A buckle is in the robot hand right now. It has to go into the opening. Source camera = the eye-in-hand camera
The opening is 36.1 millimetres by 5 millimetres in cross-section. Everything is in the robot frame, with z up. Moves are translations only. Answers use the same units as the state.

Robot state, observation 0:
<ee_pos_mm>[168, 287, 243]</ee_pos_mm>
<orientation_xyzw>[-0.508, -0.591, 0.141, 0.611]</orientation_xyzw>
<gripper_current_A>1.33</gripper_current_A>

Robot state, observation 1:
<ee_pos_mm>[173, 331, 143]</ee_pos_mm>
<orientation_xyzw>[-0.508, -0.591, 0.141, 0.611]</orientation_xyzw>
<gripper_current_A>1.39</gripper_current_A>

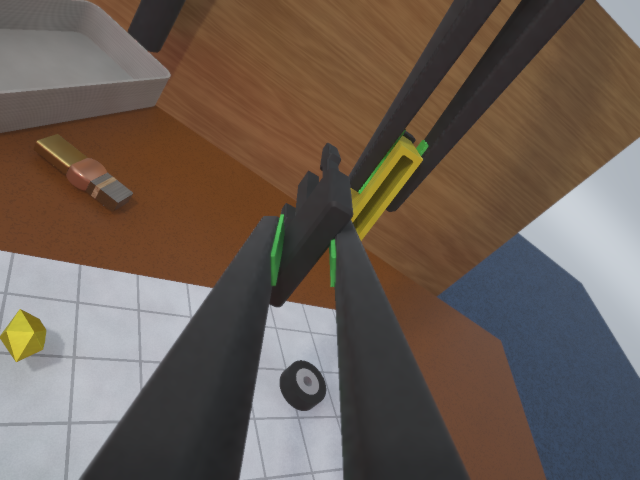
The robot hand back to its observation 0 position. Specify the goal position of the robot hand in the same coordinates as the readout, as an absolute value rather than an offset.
[168, 287, 243]

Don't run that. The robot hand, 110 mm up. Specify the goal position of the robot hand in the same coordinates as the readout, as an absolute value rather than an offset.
[173, 331, 253]
